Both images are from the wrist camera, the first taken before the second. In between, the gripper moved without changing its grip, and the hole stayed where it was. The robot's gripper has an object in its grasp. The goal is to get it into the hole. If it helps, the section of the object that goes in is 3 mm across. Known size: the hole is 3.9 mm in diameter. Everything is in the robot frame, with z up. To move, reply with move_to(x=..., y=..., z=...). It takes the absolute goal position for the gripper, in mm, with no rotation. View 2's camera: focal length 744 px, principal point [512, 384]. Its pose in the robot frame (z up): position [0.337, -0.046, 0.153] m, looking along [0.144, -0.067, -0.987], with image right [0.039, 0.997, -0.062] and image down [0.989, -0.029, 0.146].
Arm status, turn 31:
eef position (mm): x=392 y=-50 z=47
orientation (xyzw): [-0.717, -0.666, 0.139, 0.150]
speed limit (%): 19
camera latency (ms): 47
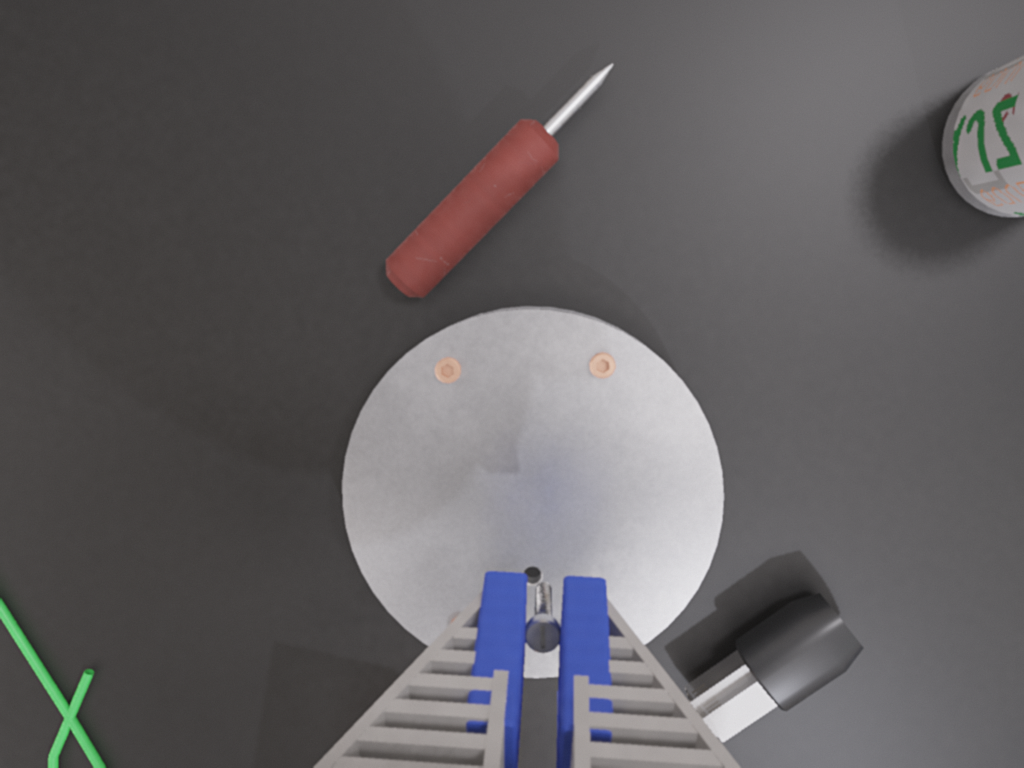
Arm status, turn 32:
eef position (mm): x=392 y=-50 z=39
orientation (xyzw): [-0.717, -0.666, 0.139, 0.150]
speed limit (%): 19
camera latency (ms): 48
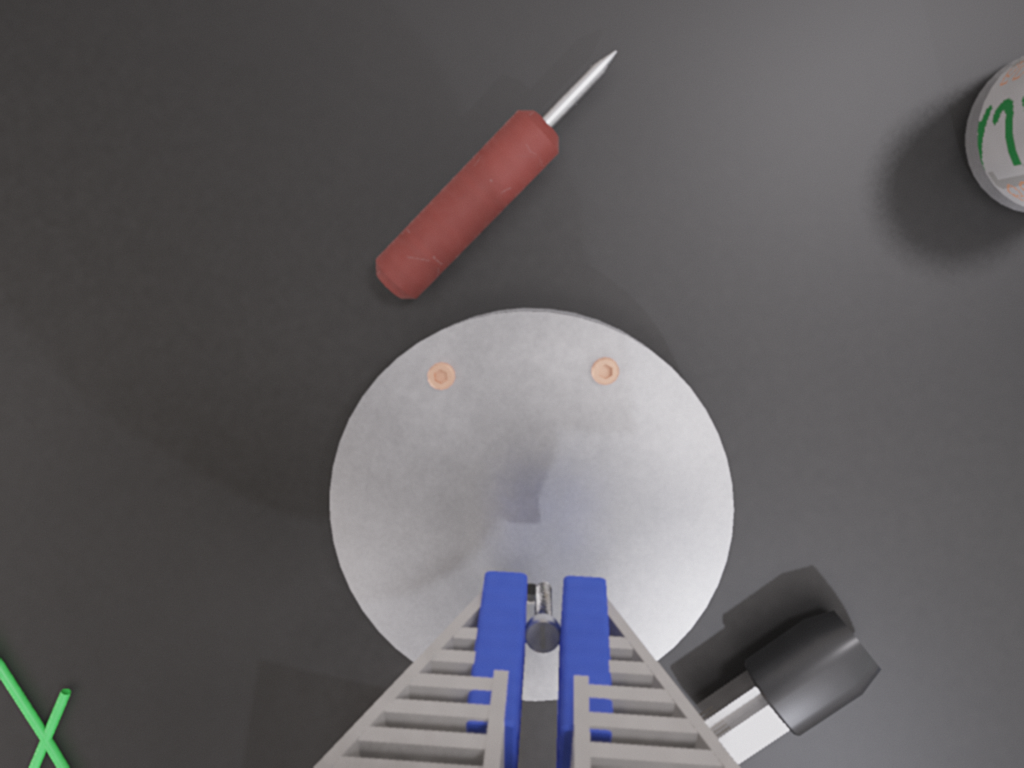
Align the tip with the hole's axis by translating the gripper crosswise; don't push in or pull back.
move_to(x=398, y=-53, z=39)

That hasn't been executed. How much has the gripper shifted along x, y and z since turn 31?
x=0 y=0 z=-8

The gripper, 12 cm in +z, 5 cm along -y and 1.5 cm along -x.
move_to(x=377, y=-100, z=159)
